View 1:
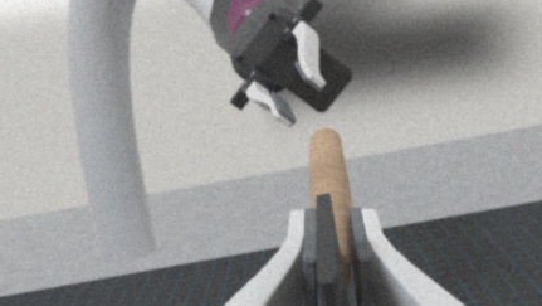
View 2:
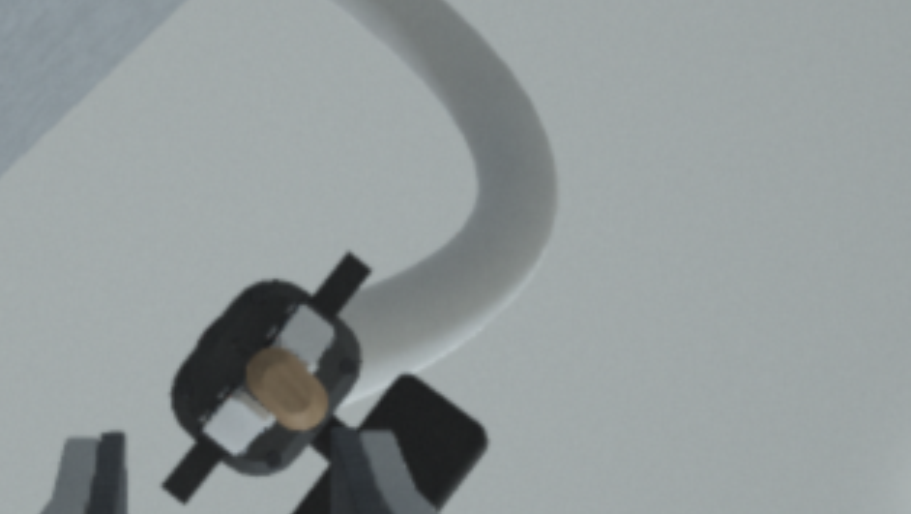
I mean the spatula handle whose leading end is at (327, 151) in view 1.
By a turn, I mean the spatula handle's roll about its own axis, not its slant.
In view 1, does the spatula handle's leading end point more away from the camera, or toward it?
away
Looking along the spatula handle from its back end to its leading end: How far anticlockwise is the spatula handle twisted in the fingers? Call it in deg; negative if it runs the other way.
8
